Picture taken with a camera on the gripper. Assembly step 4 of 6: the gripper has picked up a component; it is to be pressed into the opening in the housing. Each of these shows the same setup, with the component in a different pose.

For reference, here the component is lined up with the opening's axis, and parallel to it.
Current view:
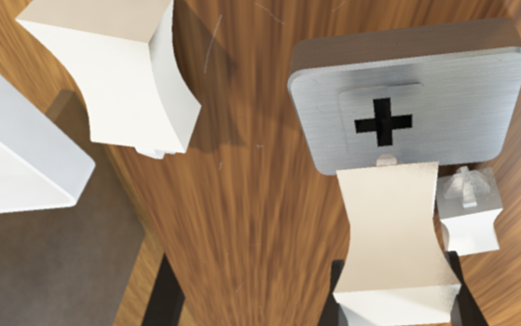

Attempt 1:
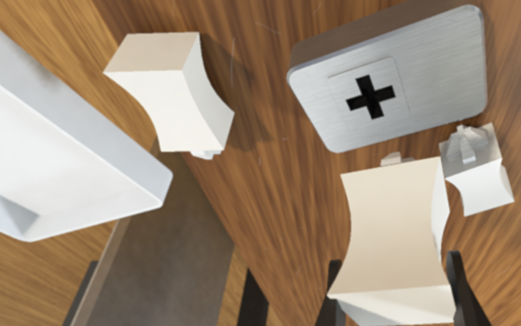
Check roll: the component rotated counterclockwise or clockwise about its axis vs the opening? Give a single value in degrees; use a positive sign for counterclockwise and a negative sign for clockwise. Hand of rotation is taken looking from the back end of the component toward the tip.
-2

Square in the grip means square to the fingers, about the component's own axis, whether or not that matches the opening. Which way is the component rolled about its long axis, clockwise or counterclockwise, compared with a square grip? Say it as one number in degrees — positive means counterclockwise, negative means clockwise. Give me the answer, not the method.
12

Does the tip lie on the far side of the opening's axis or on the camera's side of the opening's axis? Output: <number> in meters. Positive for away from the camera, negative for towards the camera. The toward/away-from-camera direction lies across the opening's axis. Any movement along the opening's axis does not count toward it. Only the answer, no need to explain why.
-0.0135
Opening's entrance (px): [370, 98]
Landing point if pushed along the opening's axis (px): [392, 75]
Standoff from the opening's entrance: 0.0674 m

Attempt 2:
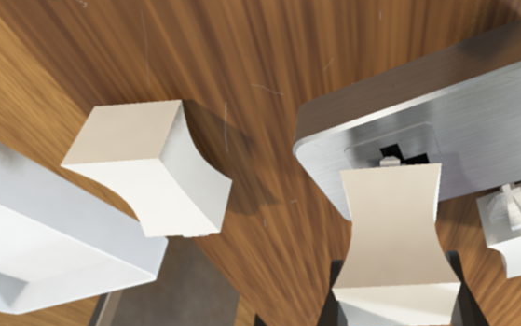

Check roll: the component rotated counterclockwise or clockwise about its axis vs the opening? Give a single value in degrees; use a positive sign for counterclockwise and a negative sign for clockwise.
-16

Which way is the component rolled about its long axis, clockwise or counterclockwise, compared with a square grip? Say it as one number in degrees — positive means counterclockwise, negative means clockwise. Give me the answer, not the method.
0

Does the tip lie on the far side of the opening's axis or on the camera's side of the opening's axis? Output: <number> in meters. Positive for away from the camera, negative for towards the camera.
-0.0012
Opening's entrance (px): [398, 167]
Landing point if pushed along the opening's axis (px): [390, 166]
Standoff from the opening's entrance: 0.0005 m

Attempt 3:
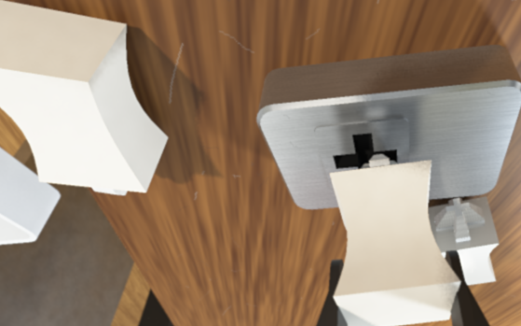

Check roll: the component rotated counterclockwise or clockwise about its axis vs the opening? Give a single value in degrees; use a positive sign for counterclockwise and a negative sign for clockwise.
0

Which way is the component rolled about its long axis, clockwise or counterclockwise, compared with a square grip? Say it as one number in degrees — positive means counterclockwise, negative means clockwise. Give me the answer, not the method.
0

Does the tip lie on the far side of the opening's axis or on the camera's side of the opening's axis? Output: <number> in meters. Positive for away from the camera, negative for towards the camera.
0.0025
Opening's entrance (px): [365, 159]
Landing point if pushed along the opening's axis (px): [378, 162]
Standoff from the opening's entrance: 0.0016 m

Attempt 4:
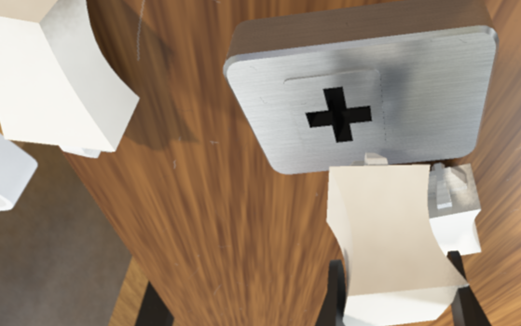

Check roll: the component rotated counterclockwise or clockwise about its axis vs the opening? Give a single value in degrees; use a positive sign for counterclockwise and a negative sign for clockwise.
-14

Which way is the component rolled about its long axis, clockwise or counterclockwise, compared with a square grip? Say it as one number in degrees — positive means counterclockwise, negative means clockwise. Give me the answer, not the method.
-14

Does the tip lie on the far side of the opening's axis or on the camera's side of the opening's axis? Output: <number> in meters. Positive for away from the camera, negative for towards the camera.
0.0120
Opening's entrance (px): [339, 117]
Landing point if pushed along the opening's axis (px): [366, 137]
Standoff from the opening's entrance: 0.0168 m

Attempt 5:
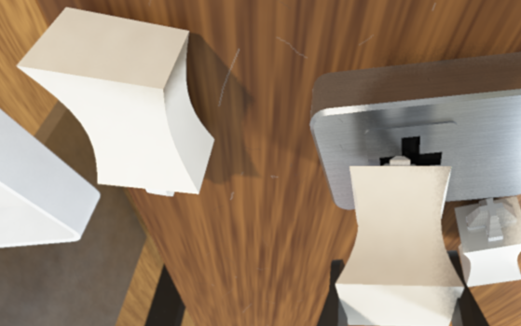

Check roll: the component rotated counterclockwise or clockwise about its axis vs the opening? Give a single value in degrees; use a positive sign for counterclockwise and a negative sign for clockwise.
-3

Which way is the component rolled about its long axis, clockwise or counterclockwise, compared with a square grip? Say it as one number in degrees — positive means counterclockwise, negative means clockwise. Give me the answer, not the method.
-3
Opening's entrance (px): [410, 161]
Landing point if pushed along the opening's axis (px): [398, 162]
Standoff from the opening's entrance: 0.0034 m

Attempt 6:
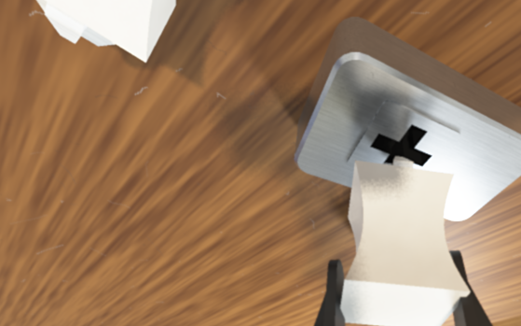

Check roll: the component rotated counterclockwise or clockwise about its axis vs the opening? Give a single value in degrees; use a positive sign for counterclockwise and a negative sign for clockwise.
20

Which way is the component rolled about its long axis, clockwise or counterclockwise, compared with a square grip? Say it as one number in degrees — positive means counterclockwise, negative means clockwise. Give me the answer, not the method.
-13

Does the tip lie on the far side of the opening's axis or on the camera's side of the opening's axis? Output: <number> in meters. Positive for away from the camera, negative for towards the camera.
0.0050
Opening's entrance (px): [401, 151]
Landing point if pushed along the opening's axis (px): [395, 159]
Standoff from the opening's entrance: 0.0050 m

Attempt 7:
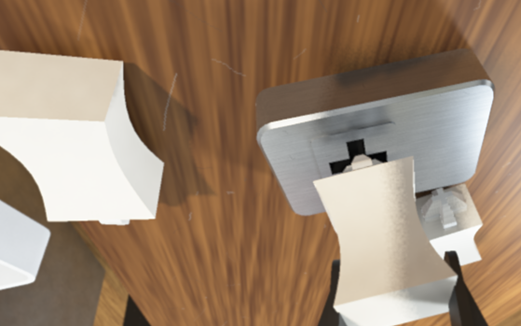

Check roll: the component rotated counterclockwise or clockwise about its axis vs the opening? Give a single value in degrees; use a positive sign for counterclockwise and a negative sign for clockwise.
3

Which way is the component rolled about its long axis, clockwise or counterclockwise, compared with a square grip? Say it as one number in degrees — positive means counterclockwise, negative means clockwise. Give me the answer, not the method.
2

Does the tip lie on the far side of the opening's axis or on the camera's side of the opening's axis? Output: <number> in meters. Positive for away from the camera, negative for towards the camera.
-0.0092
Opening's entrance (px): [358, 162]
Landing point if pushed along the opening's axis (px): [357, 148]
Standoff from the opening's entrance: 0.0113 m
